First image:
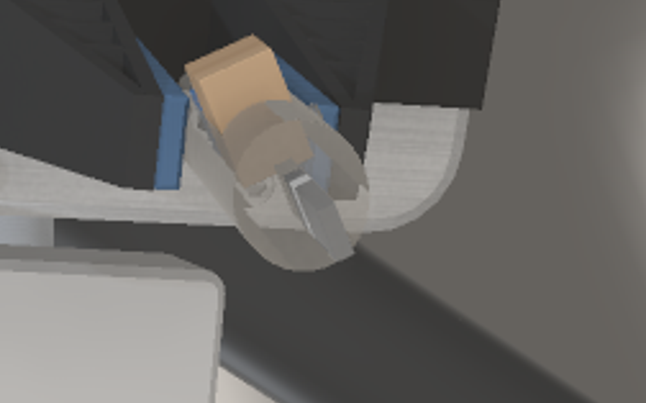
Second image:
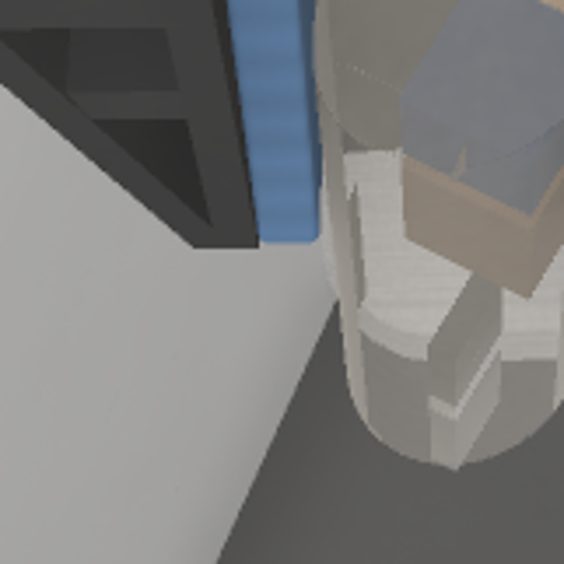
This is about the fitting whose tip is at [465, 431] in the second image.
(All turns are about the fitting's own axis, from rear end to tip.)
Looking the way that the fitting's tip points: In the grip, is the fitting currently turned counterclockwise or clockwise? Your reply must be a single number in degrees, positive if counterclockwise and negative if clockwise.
-29
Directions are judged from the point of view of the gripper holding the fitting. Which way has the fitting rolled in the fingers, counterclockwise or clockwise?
clockwise
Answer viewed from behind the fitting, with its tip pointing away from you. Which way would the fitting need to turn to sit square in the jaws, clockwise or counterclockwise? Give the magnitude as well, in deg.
29° counterclockwise
